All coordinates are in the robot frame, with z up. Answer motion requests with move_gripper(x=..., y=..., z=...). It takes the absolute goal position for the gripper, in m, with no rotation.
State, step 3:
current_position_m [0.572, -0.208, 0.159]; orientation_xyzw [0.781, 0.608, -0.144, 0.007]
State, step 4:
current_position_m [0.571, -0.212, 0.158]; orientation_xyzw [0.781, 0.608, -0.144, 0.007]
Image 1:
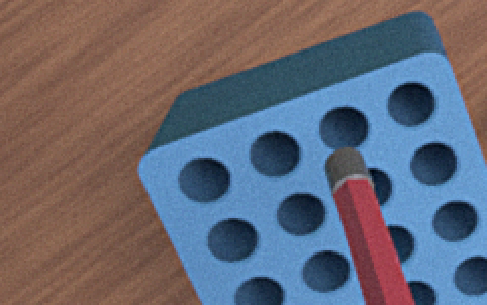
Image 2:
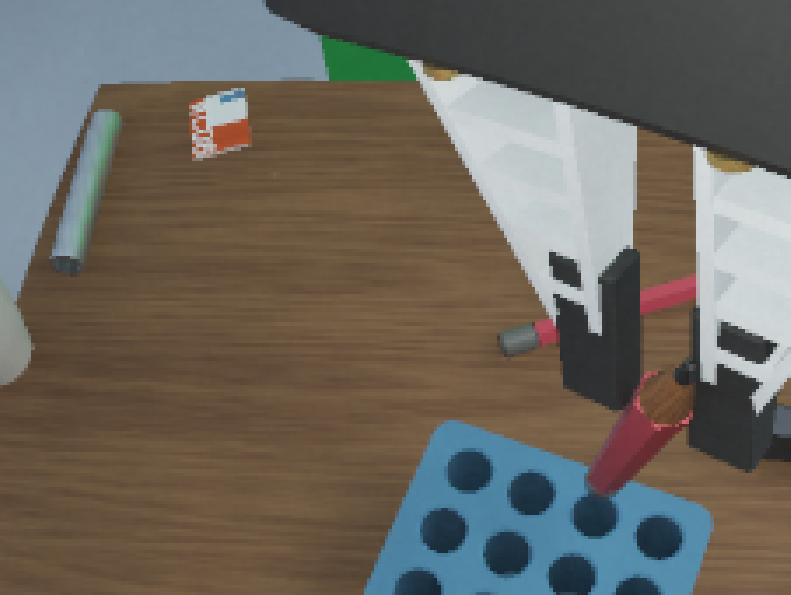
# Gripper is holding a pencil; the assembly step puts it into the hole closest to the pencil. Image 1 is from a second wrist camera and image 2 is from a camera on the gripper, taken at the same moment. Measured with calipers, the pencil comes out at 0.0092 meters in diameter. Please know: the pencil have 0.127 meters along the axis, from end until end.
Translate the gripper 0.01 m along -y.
move_gripper(x=0.571, y=-0.222, z=0.158)

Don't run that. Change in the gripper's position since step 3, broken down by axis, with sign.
[-0.001, -0.004, -0.001]

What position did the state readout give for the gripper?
[0.571, -0.212, 0.158]
